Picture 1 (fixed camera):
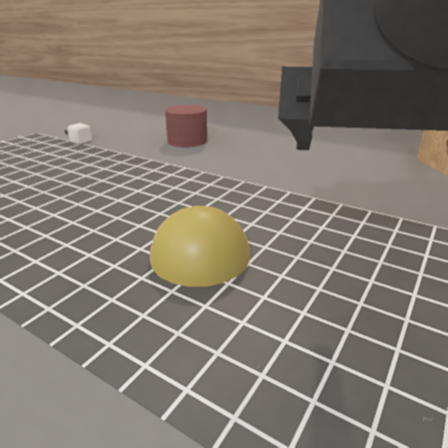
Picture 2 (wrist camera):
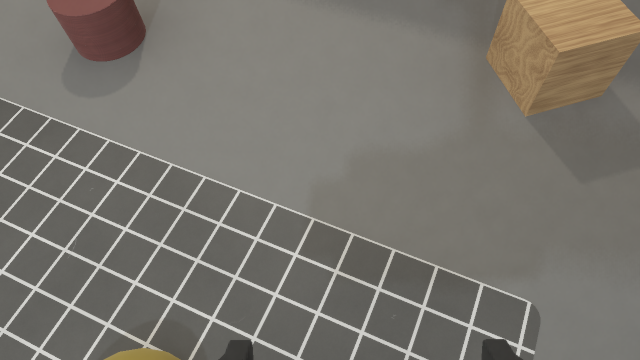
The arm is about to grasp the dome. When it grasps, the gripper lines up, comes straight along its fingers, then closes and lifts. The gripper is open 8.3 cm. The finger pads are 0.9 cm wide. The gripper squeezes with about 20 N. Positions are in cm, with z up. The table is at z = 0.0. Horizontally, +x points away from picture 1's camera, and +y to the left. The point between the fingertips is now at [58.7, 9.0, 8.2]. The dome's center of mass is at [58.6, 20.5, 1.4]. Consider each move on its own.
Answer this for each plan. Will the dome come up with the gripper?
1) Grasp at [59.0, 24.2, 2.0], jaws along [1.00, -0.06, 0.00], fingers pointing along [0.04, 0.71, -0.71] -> No.
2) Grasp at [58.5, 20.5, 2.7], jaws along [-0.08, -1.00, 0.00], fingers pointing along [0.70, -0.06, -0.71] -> No.
